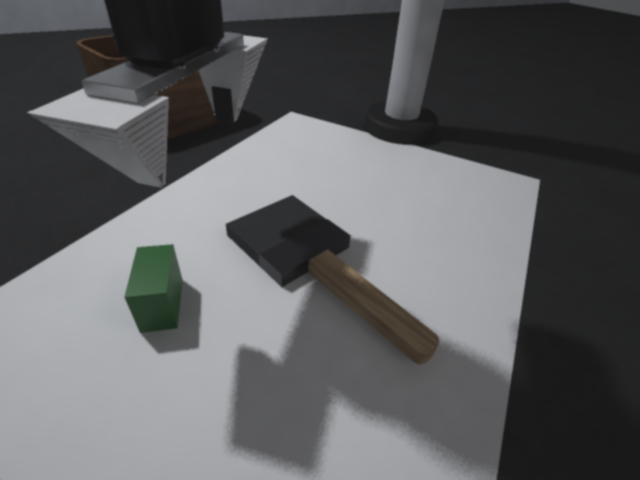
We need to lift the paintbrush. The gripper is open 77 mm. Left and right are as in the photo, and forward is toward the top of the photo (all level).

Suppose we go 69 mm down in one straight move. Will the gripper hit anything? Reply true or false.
true
